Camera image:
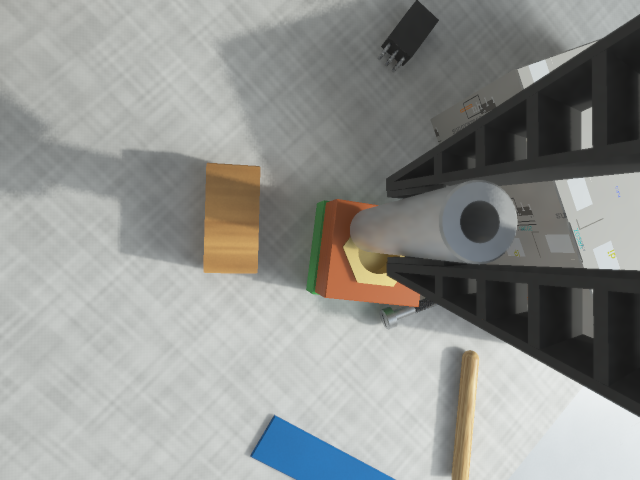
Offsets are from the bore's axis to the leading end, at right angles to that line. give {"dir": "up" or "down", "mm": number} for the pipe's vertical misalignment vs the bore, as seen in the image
{"dir": "up", "mm": 9.5}
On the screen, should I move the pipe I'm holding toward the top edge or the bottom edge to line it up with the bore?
bottom
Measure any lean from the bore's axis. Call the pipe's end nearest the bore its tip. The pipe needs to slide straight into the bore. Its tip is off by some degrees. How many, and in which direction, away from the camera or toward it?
3.7 degrees, away from the camera.
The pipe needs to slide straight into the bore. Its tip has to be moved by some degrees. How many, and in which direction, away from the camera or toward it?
3.7 degrees, toward the camera.
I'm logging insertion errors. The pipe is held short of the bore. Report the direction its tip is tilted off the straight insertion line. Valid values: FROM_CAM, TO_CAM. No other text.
FROM_CAM
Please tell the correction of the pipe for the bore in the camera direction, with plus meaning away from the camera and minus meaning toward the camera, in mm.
+5.3 mm
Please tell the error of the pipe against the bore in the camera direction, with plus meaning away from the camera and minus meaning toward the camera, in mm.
-5.3 mm
